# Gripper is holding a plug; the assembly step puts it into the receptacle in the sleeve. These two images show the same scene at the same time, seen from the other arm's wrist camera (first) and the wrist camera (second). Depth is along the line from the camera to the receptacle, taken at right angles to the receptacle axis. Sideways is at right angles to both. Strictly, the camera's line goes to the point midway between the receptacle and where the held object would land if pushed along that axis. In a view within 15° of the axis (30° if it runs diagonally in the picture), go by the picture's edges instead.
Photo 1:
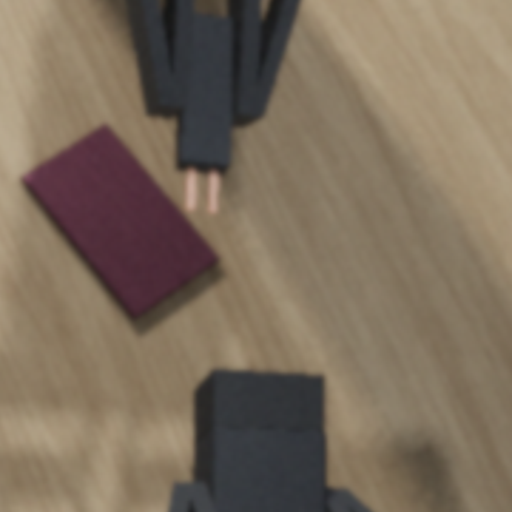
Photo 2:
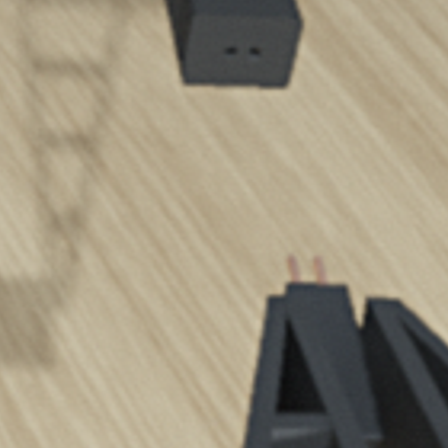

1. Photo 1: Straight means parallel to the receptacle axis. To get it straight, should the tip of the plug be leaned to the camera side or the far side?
Lean it 4° to the camera side.
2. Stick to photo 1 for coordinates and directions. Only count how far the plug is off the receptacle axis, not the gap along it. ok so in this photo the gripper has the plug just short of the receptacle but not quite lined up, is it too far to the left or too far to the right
too far to the left
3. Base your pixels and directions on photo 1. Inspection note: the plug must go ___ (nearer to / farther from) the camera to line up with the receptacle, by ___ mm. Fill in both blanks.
Nearer to, 9 mm
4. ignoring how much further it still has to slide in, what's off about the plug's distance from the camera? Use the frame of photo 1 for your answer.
it's too far
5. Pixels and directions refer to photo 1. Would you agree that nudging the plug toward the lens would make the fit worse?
No
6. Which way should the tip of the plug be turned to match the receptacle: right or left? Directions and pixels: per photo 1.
Right
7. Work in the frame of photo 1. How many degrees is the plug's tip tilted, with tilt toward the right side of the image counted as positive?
-3°
